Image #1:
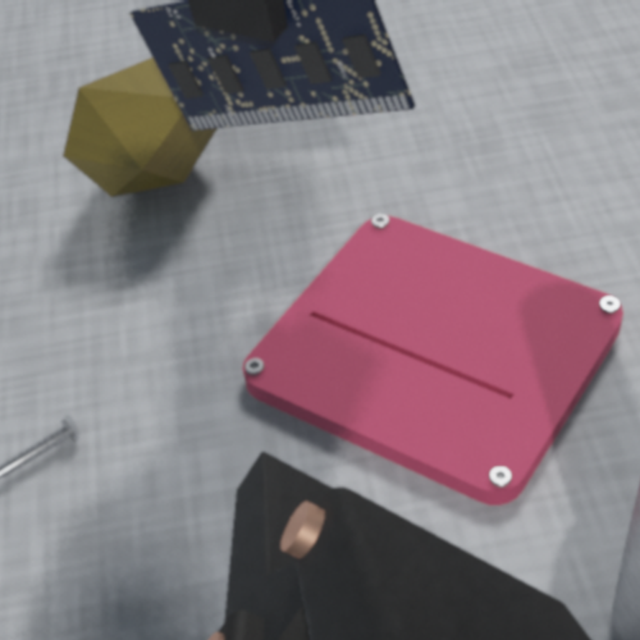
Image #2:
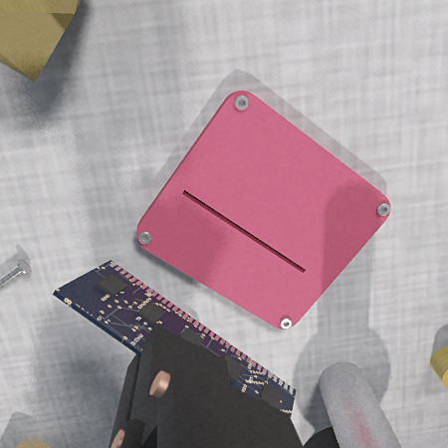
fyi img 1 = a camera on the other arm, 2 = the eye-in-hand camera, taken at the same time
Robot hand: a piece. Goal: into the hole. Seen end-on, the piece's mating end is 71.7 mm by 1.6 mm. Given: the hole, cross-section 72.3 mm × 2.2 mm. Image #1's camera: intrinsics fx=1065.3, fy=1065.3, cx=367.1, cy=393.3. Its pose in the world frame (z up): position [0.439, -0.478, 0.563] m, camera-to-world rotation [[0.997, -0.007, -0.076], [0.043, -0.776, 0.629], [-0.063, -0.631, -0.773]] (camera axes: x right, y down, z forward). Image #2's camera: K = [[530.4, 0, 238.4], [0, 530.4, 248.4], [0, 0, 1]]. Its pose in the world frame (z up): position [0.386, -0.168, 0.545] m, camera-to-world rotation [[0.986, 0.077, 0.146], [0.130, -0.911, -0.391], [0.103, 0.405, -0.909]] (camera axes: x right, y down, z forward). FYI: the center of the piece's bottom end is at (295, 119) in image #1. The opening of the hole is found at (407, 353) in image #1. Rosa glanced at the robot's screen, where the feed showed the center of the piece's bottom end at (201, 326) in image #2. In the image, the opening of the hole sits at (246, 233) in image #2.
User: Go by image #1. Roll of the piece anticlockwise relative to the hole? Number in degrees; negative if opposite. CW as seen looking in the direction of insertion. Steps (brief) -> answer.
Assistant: Across its leading end, its midline runs from (197, 128) to (409, 108)
Matched to the hole, that would run from (202, 123) to (404, 114)
So it's rolled about 4° anticlockwise
Answer: 4

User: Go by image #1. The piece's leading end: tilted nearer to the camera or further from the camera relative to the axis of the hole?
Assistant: Nearer

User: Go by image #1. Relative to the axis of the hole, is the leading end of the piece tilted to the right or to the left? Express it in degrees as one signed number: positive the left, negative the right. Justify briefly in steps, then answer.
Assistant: Leading end at (295, 119)
20 mm back along its center line: (261, 46)
If it were straight, that would be at (285, 49)
The difference has a component of 24.7 px to the left
At about 4.22 px/mm, that's 24.7 / 4.22 = 5.9 mm
Its tail end leans asin(5.9 / 20) = 17° that way, so its leading end points to the right
Answer: -17

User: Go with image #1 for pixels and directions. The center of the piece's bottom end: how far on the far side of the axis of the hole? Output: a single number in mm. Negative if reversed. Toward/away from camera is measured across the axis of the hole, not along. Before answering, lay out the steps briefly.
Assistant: Image #1: leading end at (295, 119), hole at (407, 353)
Image #2: leading end at (201, 326), hole at (246, 233)
Let g be the gap along the axis, d the offset away from image #1's camera, and s the offset to the right in image #1
s ≈ -24.7 mm
In image #1 it looks 59.7 mm out along the axis: 0.66 g + 0.75 d + 0.04 s = 59.7
In image #2 it looks 23.8 mm out along the axis: 0.4 g - 0.88 d + 0.27 s = 23.8
Solving: g = 86.6 mm, d = 4.7 mm
Answer: 4.7
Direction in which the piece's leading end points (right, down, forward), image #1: [0.36, 0.71, 0.60]
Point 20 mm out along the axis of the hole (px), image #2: (252, 250)
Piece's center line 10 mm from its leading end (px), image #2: (192, 337)
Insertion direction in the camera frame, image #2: [-0.10, -0.40, 0.91]
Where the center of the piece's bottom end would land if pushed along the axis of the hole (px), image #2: (194, 225)
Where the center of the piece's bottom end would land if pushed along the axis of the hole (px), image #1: (327, 350)

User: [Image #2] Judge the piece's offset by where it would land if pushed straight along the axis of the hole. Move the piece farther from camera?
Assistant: Yes

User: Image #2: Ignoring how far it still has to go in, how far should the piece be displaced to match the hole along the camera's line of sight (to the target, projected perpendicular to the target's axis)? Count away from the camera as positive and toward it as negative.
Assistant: +8.8 mm
